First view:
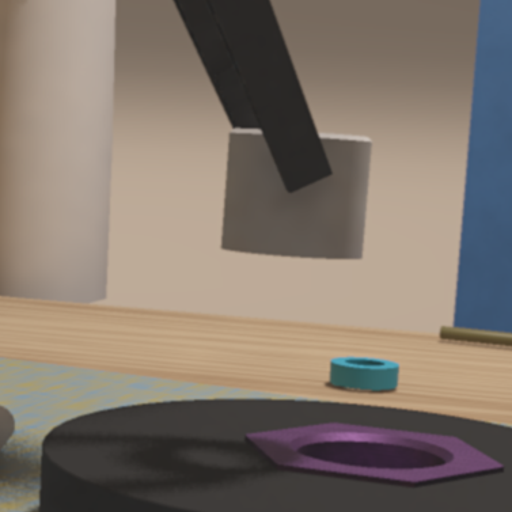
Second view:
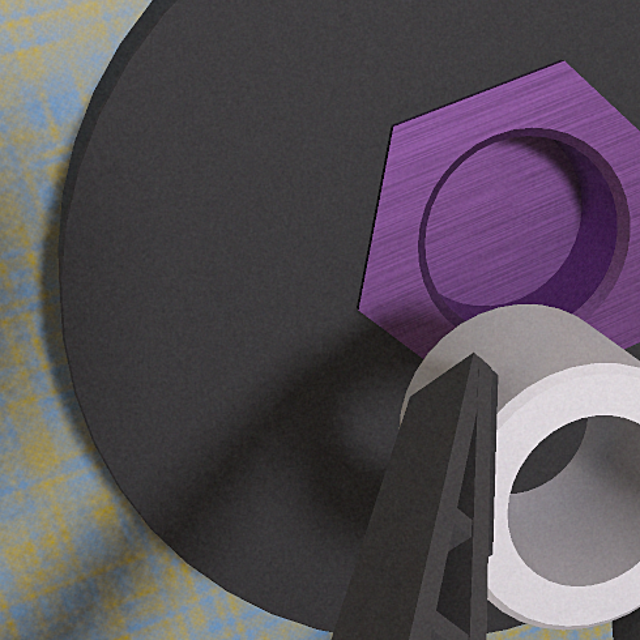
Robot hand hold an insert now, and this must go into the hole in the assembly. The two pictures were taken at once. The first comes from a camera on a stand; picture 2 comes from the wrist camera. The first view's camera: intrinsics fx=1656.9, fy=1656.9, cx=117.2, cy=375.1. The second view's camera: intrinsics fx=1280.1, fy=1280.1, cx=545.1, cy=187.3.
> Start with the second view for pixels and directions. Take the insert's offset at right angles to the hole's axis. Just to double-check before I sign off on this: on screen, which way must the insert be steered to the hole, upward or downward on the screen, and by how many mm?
Upward, 12.1 mm

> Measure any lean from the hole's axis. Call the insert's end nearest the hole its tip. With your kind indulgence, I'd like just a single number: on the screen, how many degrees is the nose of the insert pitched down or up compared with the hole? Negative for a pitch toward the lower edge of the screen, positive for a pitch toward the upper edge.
-2°

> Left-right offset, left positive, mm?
17.8 mm

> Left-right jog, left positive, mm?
-17.8 mm
